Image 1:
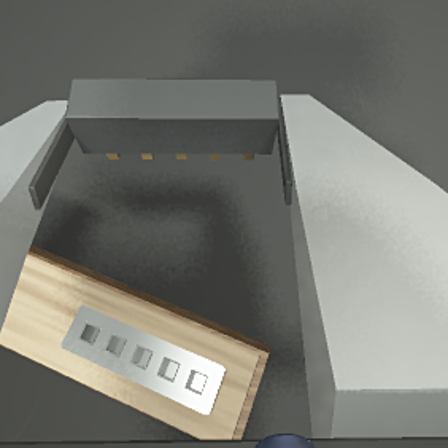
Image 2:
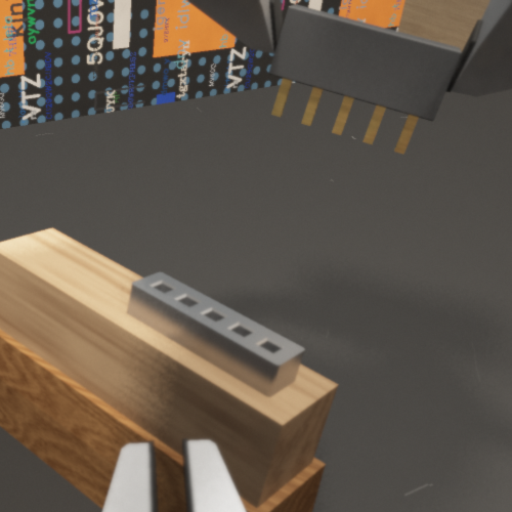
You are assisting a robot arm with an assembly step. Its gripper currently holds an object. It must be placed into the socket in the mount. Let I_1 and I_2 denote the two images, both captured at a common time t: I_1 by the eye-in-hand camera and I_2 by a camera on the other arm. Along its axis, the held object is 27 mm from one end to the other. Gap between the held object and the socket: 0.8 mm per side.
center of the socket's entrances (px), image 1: [141, 357]
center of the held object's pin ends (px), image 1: [181, 155]
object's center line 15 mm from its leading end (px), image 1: [177, 125]
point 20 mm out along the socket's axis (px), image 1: [125, 352]
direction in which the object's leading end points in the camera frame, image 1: [-0.03, 0.50, 0.86]
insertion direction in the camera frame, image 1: [0.03, 0.48, 0.88]
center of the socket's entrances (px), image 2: [214, 314]
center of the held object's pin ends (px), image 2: [336, 133]
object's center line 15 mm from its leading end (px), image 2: [357, 74]
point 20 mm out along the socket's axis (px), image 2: [232, 238]
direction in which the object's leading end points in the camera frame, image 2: [-0.21, 0.87, 0.45]
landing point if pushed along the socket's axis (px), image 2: [298, 266]
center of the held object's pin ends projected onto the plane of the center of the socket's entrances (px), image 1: [197, 205]
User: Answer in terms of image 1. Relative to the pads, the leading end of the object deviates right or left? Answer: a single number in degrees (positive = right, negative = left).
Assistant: -4
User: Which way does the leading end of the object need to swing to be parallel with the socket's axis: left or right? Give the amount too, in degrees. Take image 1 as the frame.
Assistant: 4° right
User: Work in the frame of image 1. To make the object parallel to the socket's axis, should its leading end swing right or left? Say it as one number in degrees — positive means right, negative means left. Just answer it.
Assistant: 4
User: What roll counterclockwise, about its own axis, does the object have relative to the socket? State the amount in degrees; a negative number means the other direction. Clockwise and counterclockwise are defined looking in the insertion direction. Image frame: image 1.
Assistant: 22
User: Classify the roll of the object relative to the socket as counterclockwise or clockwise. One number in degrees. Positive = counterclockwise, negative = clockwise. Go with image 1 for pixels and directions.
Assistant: 22
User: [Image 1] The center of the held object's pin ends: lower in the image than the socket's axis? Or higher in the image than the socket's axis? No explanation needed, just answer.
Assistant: higher
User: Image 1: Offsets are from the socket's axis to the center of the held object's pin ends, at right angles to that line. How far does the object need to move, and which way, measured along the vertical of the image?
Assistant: 42 mm toward the bottom
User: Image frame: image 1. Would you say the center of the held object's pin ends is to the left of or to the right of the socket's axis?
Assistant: right
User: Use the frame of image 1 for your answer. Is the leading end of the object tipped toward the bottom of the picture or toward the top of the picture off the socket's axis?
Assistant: down
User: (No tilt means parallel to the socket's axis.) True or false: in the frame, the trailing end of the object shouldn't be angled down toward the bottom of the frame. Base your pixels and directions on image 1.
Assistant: False
